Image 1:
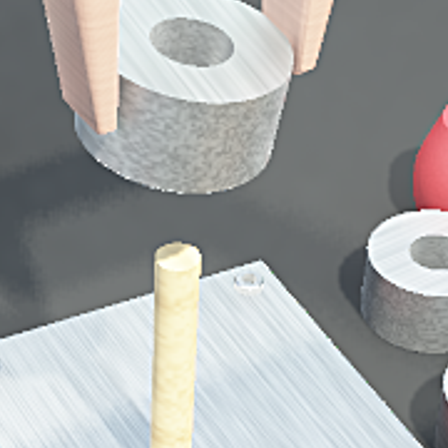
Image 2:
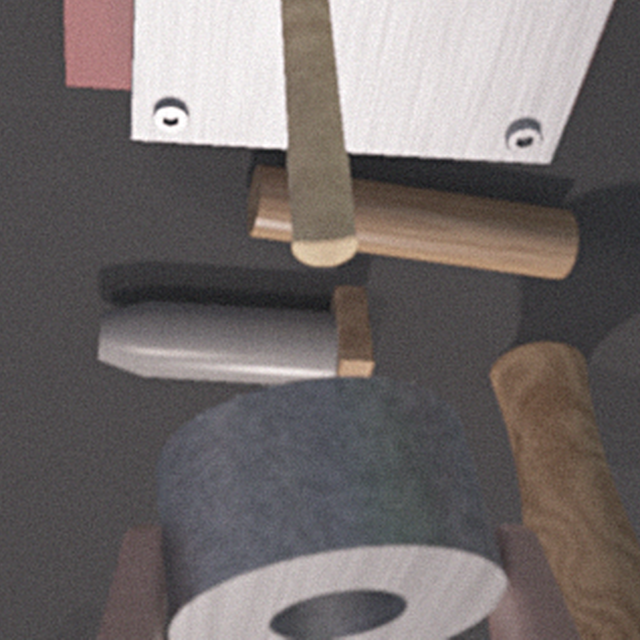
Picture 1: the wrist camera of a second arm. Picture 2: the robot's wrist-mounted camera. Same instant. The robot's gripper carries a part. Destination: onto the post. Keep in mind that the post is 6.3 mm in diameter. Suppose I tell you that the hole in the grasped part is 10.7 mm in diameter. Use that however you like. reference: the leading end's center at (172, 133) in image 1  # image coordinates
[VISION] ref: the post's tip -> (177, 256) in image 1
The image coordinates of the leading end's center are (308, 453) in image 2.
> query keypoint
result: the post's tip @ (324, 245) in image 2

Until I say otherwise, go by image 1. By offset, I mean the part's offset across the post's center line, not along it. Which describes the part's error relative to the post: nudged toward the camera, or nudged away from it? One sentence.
It's nudged toward the camera.
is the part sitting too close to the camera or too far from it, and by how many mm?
too close to the camera, 2.9 mm
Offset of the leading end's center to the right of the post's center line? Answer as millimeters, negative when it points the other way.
-1.3
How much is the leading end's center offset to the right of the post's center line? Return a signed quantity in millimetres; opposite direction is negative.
-1.3
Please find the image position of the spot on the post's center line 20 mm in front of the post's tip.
(182, 132)
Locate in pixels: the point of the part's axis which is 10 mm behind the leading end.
(186, 66)
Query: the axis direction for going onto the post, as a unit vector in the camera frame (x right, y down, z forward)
[0.00, 0.67, 0.74]
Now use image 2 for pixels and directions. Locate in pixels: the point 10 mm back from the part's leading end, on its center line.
(329, 571)
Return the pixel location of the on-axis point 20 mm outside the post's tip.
(339, 423)
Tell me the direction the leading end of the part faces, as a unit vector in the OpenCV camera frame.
[-0.11, -0.74, 0.66]
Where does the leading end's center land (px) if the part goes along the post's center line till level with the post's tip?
(296, 256)
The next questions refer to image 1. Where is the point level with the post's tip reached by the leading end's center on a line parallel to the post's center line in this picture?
(168, 269)
